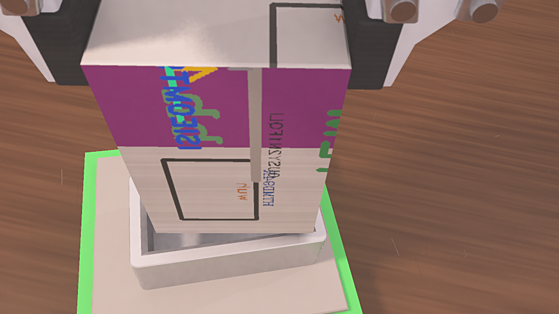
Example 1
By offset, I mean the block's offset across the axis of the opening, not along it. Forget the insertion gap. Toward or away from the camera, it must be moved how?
Away from the camera
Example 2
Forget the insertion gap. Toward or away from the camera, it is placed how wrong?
Too much toward the camera
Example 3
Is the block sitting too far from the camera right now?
No
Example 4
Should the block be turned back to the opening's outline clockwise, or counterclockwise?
counterclockwise
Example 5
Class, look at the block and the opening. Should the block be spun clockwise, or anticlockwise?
anticlockwise
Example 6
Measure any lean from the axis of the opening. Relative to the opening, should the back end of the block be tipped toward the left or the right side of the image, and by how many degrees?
Toward the right side, 3 degrees
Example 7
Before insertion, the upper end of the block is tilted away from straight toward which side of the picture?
Left
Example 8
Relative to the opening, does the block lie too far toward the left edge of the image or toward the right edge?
It lies too far toward the right edge.
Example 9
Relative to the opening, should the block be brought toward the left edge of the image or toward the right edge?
It should be brought toward the left edge.
